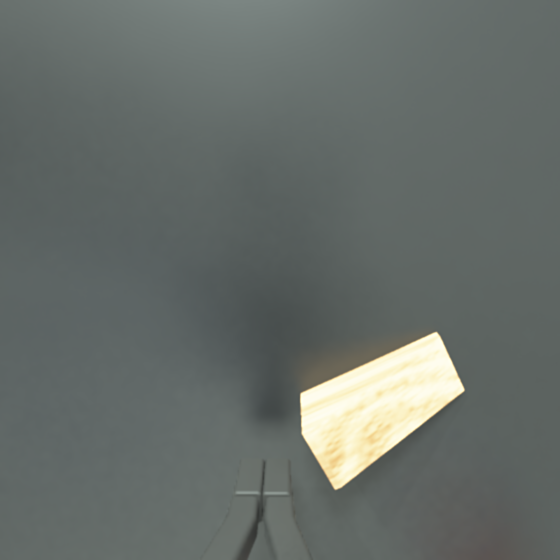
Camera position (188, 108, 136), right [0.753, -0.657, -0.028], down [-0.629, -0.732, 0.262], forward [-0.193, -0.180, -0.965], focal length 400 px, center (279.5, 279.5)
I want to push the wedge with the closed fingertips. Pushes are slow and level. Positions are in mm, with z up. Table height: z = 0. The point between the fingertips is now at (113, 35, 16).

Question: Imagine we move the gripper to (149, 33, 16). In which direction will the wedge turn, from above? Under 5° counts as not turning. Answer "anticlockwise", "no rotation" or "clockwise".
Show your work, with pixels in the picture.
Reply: The push goes from (265, 472) to (347, 419).
In the picture, it goes mostly right.
The center of mass is at (366, 410). Projected to the push's height, it's at (370, 422).
The push's line passes above the center of mass.
Pushing right, above the center of mass, turns it clockwise.
Answer: clockwise
